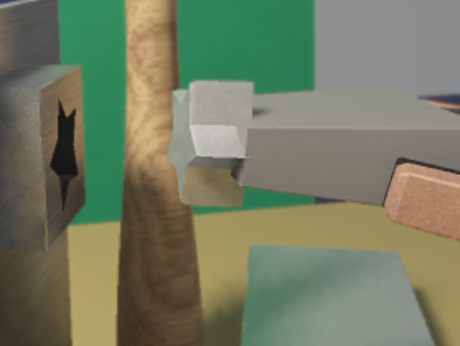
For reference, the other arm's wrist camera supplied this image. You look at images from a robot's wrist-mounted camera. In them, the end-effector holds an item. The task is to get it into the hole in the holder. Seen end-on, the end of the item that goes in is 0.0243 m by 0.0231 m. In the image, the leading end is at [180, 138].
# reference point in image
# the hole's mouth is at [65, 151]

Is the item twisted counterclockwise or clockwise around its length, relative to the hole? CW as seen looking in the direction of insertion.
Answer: Counterclockwise
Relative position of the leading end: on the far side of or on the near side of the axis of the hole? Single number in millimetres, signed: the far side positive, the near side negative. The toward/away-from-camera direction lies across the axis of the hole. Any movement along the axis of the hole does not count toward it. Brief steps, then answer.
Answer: Leading end at [180, 138], hole at [65, 151]
Gap along the axis ≈ 25.0 mm
Pushed straight in, it lands at [54, 136]
Its miss has a component of 11.6 px to the near side
Scale that way ≈ 1.21 px/mm
Offset = 11.6 / 1.21 = 9.6 mm
So: -9.6
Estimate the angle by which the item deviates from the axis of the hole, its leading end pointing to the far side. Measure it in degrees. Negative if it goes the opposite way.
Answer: -21
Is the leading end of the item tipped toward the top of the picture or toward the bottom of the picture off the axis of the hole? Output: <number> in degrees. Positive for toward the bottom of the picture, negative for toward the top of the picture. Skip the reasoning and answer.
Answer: -1
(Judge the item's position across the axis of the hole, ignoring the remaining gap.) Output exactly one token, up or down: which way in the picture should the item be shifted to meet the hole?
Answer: down
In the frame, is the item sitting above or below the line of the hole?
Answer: Above
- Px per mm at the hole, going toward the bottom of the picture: 4.7
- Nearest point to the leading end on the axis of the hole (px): [186, 154]
